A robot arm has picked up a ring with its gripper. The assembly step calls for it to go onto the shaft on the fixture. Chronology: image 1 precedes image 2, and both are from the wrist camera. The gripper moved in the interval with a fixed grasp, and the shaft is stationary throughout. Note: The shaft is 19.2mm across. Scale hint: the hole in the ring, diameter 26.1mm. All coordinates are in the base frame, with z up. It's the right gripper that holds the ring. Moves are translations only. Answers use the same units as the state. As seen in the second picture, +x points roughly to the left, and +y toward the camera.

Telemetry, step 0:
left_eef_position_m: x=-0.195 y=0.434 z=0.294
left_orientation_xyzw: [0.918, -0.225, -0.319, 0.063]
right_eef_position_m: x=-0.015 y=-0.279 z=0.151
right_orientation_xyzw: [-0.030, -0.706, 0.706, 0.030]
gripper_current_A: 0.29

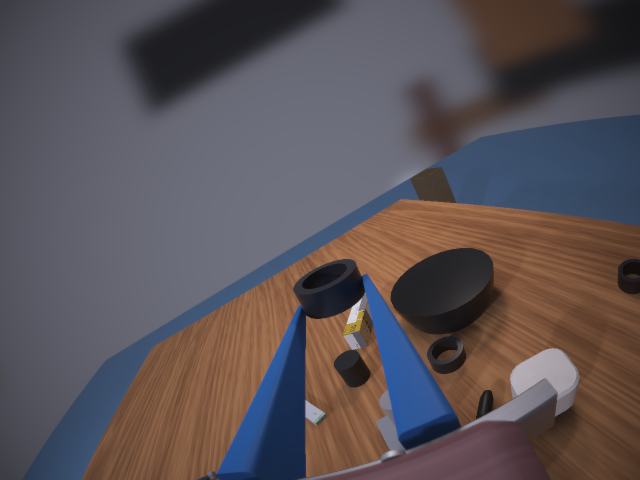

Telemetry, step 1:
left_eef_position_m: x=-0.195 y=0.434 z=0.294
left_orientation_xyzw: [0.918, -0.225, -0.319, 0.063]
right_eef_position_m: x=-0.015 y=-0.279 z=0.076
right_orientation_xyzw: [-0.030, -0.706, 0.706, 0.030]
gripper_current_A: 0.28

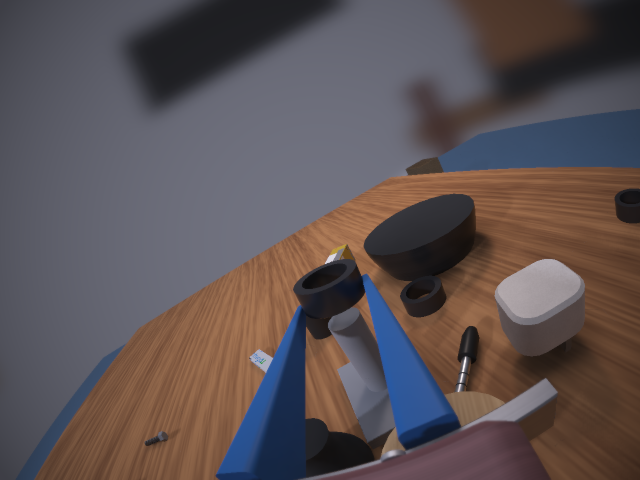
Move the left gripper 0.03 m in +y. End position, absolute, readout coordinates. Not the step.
x=-0.195 y=0.464 z=0.294
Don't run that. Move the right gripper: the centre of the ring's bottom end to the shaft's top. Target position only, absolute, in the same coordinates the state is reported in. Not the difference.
x=-0.014 y=-0.272 z=0.066
